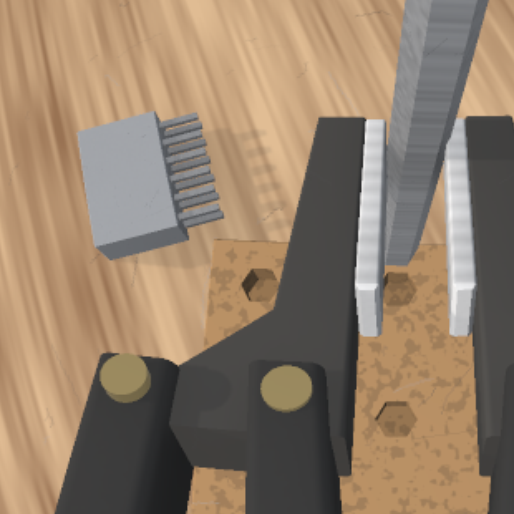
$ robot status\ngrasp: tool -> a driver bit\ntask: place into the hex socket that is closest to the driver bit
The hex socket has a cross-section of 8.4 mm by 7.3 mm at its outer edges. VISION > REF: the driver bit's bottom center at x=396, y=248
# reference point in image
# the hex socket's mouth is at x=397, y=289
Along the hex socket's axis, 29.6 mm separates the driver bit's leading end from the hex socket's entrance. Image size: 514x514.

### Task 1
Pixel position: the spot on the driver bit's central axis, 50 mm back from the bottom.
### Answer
x=423, y=120

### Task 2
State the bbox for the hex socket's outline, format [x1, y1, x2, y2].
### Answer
[378, 272, 416, 305]

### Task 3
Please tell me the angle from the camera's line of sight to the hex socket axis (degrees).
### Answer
14 deg

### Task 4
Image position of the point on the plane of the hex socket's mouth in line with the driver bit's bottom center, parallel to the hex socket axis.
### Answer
x=396, y=289

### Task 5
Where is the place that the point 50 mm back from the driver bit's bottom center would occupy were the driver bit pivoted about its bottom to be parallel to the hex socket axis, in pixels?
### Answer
x=396, y=120

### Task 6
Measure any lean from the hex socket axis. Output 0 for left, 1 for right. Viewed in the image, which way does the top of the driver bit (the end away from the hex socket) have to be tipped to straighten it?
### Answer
0

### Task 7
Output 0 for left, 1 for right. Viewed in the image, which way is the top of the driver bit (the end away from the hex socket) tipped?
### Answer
1
